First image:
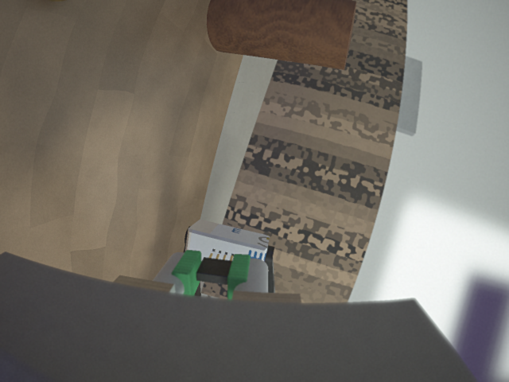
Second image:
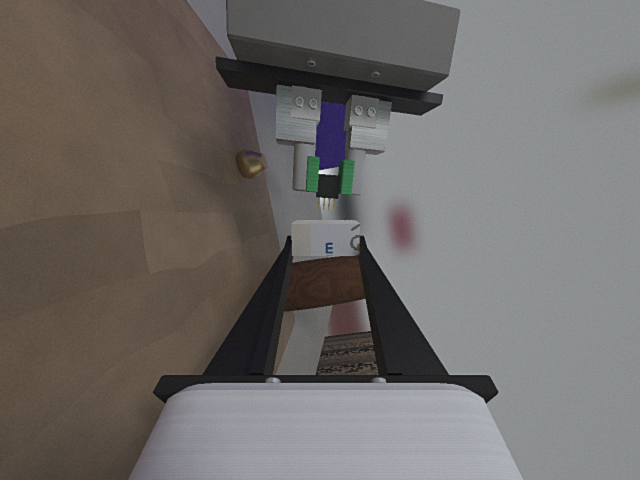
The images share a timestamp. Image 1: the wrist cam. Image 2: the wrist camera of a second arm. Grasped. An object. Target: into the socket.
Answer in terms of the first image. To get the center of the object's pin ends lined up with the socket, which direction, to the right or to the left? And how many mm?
Left, 1.1 mm
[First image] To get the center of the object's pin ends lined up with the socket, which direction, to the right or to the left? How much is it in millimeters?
Left, 1.1 mm
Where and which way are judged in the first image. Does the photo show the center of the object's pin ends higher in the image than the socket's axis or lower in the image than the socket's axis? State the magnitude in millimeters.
Higher, 1.4 mm
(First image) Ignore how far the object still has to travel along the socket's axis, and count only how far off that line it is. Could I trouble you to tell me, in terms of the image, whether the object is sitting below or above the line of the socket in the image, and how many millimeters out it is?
Above, 1.4 mm
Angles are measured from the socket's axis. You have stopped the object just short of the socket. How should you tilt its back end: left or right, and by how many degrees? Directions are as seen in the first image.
Left, 4°
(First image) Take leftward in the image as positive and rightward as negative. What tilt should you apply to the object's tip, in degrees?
-4°
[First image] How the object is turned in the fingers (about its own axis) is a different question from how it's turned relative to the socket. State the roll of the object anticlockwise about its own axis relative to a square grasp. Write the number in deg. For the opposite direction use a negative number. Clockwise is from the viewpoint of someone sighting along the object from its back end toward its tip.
-3
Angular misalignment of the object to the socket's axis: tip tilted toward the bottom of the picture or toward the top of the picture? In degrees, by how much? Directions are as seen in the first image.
Up, 5°
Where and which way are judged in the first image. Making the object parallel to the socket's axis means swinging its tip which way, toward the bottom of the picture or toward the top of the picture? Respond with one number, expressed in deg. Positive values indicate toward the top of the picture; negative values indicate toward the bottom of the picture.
-5
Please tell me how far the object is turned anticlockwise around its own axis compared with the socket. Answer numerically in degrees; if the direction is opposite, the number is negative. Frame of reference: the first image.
6
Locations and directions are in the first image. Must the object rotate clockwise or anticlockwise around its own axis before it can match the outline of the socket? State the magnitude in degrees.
Clockwise, 6°
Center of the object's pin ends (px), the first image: (221, 255)
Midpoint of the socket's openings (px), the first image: (222, 252)
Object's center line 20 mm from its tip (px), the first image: (214, 275)
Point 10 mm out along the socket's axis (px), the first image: (218, 259)
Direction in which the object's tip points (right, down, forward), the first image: [0.05, -0.22, 0.97]
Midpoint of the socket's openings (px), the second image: (324, 220)
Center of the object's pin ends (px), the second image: (326, 210)
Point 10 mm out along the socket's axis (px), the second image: (324, 205)
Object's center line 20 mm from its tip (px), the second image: (328, 180)
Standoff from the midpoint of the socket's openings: 7.0 mm
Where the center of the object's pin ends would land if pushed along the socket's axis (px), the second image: (326, 220)
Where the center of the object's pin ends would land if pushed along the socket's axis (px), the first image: (224, 250)
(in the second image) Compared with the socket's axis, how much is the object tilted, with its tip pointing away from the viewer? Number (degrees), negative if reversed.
4
